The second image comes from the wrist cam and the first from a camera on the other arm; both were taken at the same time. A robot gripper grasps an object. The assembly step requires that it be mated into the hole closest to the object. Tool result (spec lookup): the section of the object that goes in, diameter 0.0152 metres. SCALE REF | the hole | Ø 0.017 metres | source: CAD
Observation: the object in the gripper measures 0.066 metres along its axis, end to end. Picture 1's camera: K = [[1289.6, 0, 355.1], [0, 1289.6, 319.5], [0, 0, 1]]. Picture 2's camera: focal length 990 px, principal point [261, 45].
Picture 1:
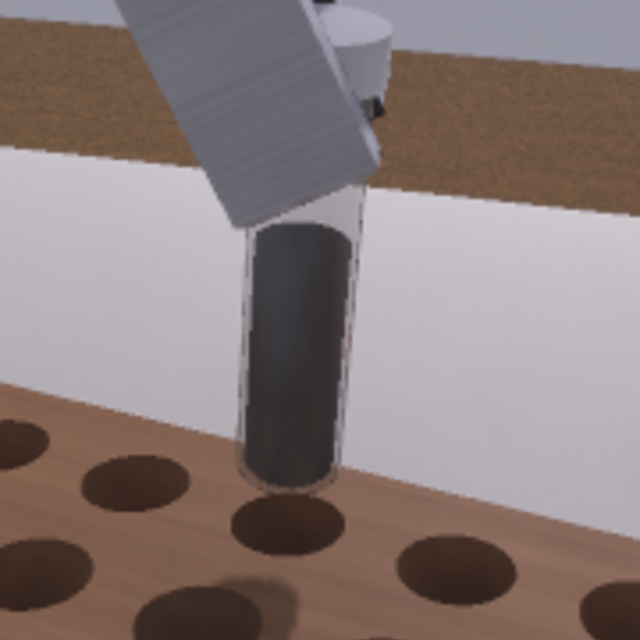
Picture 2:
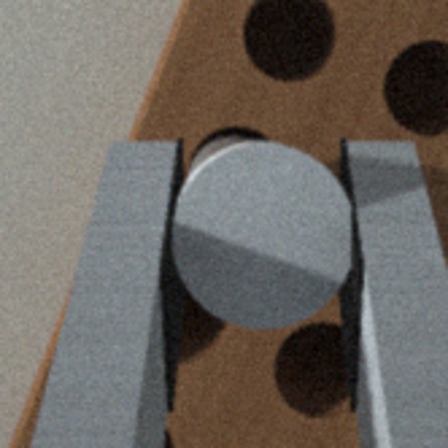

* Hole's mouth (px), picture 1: [287, 523]
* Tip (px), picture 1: [287, 468]
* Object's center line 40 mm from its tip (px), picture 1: [304, 217]
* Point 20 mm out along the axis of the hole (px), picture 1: [288, 404]
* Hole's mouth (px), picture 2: [236, 174]
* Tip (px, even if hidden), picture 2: [233, 182]
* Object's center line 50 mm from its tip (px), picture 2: [253, 217]
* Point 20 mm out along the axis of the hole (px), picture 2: [232, 192]
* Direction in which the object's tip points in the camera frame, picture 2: [-0.07, 0.06, 1.00]
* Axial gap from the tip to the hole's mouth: 9.3 mm
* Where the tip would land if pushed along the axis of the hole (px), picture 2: [235, 174]
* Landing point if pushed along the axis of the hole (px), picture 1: [287, 522]

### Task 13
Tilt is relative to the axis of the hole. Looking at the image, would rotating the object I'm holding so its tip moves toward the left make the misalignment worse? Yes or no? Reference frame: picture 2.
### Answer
Yes

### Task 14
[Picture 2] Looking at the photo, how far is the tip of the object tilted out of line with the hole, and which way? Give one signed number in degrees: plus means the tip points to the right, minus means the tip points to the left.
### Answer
-4°

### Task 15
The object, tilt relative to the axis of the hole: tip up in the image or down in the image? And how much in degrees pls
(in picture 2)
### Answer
Down, 3°

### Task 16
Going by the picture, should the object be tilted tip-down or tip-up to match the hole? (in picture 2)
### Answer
tip-up

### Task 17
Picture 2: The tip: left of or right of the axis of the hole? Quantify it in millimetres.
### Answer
Left, 0.2 mm

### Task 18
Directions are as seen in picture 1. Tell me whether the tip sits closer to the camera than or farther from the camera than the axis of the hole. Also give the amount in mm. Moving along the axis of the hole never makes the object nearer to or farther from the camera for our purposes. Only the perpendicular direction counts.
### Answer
Farther, 0.2 mm

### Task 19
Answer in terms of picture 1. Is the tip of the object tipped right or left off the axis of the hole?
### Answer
Left
